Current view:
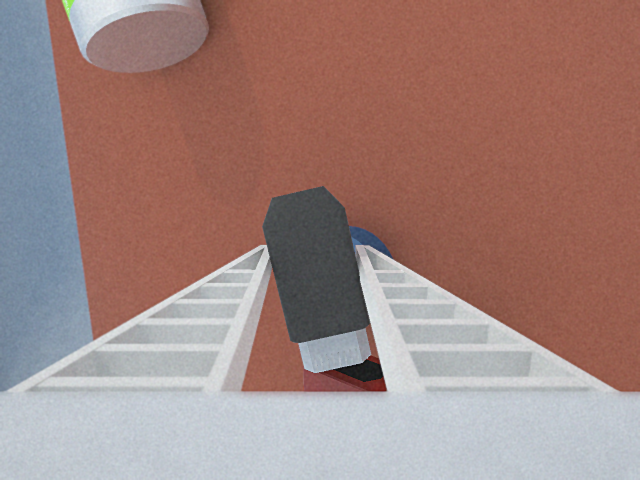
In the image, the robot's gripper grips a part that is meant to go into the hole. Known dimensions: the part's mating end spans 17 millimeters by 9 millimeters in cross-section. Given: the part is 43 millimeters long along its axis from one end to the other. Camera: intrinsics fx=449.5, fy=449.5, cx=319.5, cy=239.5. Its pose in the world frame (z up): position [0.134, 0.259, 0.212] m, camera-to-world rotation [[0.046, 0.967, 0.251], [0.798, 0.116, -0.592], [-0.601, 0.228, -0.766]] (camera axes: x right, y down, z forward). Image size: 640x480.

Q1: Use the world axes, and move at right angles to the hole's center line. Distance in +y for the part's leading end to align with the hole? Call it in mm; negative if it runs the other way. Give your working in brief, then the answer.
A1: Move right ≈ 4.1 mm, along [0.04, 0.83, -0.55]
Move away from the camera ≈ 5.3 mm, along [-0.03, -0.55, -0.84]
y: 4.1 × 0.83 + 5.3 × -0.55 = 0.5 mm
=> 0.5

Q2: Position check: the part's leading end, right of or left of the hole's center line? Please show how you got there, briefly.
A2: Tip at (337, 361), hole at (353, 365)
Gap along the axis ≈ 4.5 mm
Pushed straight in, it lands at (337, 376)
Its miss has a component of 15.8 px left
Scale that way ≈ 3.86 px/mm
Offset = 15.8 / 3.86 = 4.1 mm
=> left

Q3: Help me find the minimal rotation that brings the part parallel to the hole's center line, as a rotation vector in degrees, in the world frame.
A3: [0, 0, -16]

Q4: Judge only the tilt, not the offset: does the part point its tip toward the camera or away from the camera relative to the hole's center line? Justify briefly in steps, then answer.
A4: If it were straight, the part would be seen about 59° from end-on
It's seen about 68° from end-on
Its tail end leans 68 - 59 = 9° away from the camera, so its tip points toward the camera
=> toward

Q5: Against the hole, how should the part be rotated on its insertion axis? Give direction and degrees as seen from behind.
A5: Clockwise 38°

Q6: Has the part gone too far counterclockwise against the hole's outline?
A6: Yes

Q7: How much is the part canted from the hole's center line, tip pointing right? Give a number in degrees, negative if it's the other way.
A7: 13

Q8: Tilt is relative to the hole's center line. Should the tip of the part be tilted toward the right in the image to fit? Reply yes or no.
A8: no

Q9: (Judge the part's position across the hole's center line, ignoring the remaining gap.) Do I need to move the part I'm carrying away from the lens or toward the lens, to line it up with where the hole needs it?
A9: I need to move it away from the lens.

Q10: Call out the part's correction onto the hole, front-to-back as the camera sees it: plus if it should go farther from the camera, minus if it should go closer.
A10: +5.3 mm

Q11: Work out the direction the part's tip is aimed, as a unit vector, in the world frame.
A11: [0.98, 0.22, 0.00]

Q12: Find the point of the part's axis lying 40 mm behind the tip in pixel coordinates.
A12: (301, 205)

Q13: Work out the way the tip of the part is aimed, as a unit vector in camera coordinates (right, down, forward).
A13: [0.22, 0.97, 0.12]
